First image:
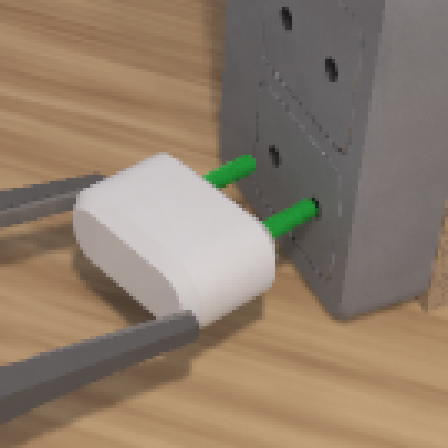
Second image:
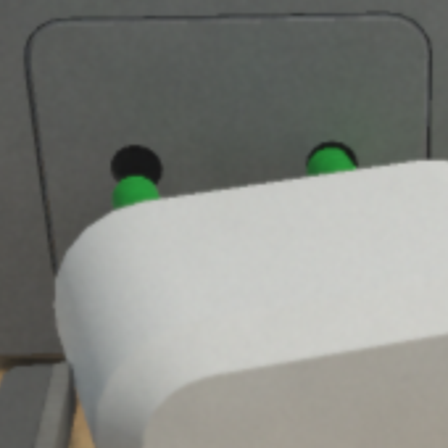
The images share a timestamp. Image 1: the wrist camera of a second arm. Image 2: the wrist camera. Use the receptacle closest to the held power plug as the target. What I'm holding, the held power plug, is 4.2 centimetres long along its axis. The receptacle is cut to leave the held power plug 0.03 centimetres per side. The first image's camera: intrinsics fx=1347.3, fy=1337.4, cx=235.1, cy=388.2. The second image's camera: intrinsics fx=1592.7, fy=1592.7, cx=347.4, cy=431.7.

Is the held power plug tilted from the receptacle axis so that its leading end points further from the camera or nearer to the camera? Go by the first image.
Further

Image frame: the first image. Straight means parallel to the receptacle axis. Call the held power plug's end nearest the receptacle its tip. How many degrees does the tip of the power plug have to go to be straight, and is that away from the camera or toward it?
12°, toward the camera

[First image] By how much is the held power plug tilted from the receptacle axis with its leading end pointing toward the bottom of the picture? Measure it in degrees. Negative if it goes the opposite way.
-10

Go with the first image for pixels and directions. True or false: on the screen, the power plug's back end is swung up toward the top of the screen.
False
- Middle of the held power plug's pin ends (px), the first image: (280, 184)
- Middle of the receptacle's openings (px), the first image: (294, 181)
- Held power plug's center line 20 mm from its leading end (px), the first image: (210, 221)
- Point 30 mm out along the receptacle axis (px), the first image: (166, 216)
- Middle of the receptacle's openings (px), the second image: (234, 166)
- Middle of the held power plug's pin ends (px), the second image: (231, 181)
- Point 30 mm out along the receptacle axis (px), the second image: (220, 331)
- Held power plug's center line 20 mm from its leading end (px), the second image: (287, 279)
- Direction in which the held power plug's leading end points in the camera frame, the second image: [-0.30, -0.55, 0.78]
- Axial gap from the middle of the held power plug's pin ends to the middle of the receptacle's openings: 3 mm
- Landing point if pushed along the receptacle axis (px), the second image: (232, 165)
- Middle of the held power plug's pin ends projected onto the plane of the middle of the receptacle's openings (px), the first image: (294, 180)
